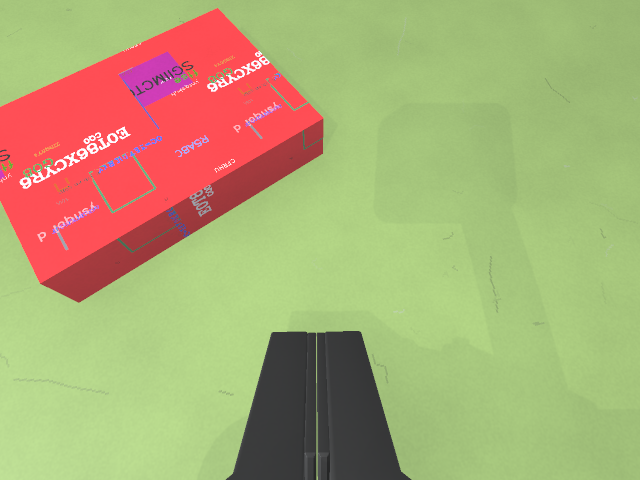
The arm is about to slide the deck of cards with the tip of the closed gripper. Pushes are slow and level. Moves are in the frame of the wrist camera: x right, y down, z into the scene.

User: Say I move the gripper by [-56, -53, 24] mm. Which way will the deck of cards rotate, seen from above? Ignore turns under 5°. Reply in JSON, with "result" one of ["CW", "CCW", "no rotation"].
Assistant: {"result": "CW"}
